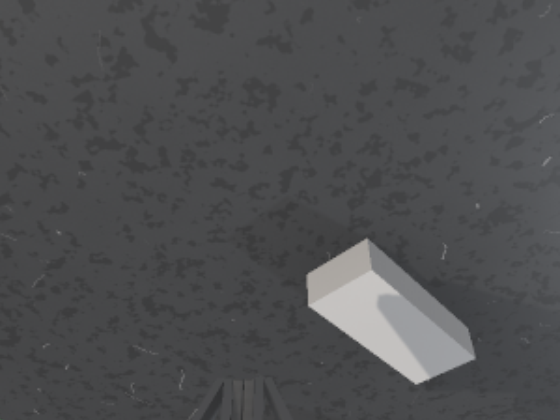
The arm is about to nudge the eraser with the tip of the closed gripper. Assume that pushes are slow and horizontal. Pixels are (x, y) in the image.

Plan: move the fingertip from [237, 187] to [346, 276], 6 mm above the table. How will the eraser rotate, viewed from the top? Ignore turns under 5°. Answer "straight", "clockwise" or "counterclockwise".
straight
